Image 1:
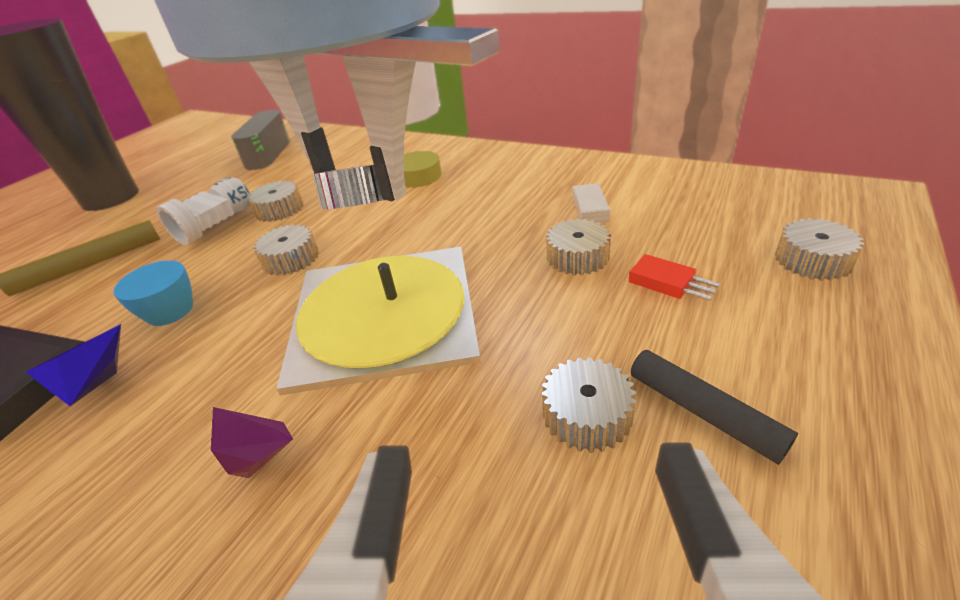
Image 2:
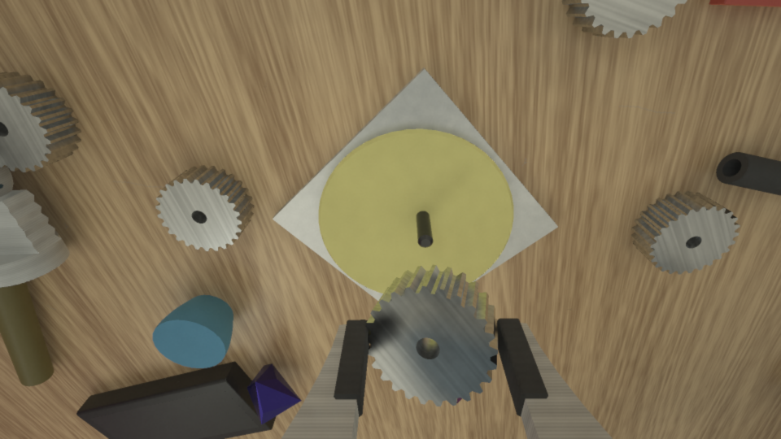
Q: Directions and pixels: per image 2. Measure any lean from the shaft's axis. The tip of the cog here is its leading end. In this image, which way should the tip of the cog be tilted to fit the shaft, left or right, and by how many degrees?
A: Left, 13 degrees
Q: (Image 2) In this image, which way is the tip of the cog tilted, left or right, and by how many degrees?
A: Right, 13 degrees
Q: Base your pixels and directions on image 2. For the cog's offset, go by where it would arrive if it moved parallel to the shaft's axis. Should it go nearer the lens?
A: Yes
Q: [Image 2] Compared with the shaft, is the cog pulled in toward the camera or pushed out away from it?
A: Pushed out
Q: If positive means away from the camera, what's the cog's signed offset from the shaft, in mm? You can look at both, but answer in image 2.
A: +2.7 mm
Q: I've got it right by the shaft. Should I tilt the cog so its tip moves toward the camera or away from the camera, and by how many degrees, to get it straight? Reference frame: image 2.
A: Tip toward the camera, 17°
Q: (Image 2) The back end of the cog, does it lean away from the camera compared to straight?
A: No
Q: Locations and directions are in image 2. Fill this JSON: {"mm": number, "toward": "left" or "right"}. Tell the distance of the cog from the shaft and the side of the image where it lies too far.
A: {"mm": 0.7, "toward": "right"}
